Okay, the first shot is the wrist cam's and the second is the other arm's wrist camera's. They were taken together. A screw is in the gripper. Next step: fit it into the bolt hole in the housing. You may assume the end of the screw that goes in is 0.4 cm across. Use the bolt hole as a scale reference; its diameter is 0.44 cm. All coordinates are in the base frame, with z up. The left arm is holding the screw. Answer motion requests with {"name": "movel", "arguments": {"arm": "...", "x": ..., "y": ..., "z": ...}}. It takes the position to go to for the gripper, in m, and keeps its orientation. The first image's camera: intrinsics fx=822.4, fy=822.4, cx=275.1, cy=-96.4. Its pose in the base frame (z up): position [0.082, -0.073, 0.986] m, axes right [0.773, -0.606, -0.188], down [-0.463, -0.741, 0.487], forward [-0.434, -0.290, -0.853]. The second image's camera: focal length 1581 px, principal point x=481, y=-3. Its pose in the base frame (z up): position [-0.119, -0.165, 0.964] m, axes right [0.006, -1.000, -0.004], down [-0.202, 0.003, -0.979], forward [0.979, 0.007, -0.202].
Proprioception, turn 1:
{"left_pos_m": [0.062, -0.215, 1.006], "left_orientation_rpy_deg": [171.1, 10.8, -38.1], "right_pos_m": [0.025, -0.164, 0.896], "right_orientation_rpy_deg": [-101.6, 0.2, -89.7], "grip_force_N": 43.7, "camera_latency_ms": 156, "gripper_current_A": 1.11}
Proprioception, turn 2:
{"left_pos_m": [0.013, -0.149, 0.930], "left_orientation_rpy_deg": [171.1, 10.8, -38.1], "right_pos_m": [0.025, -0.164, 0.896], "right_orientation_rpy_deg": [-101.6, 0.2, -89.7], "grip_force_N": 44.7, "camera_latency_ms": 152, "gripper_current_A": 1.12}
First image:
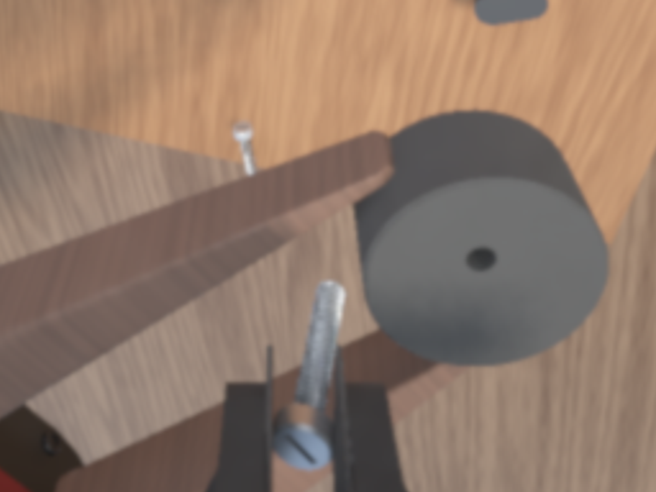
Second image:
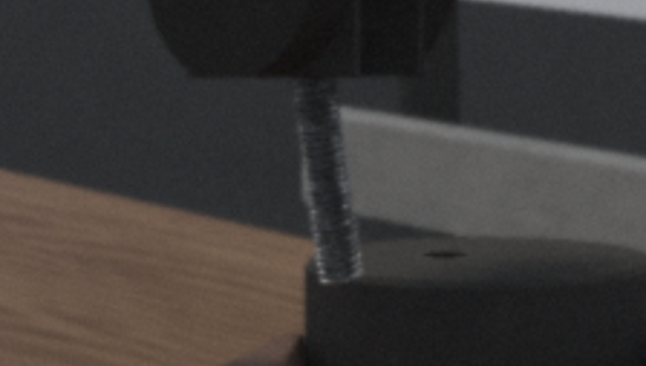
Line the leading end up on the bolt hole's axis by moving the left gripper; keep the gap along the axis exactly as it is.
{"name": "movel", "arguments": {"arm": "left", "x": 0.032, "y": -0.158, "z": 0.925}}

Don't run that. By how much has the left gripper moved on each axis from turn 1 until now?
[-0.049, 0.066, -0.076]

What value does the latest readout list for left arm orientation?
[171.1, 10.8, -38.1]
